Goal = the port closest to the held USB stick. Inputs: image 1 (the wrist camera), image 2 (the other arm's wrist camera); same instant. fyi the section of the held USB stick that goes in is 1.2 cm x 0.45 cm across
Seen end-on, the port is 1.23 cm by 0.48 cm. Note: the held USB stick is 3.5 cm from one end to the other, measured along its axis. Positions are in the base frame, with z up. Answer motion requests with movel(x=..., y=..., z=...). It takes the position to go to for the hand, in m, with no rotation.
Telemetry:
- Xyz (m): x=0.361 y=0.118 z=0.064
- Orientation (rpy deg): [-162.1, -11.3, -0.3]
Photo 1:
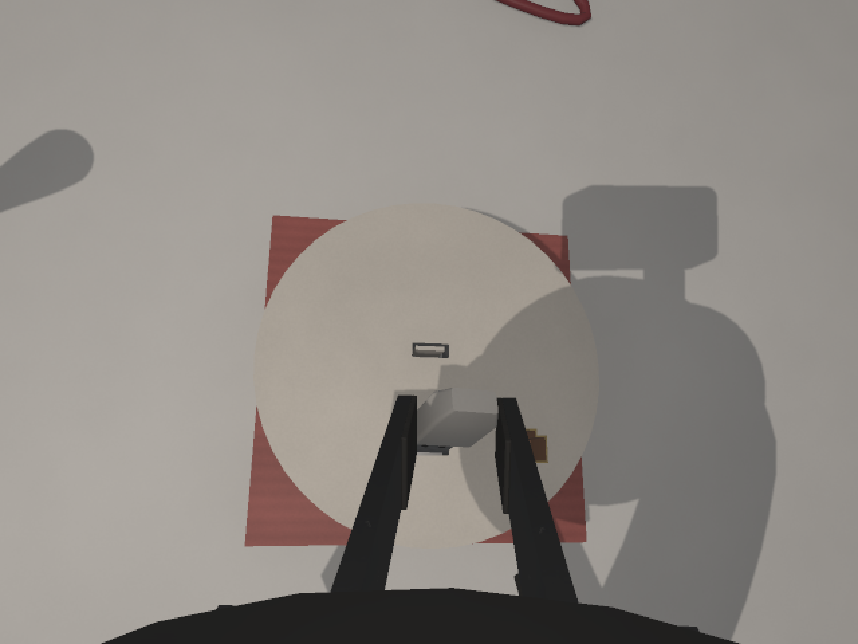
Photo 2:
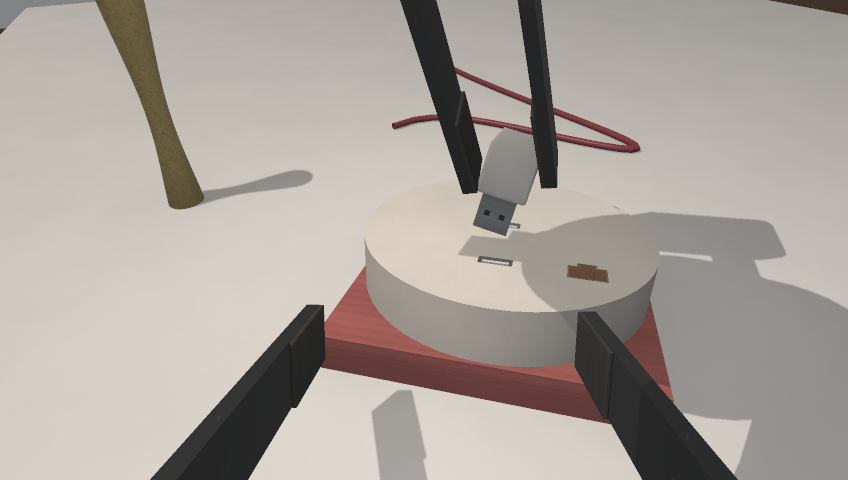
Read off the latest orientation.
[-162.1, -11.3, -0.3]

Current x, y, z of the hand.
x=0.361 y=0.118 z=0.064
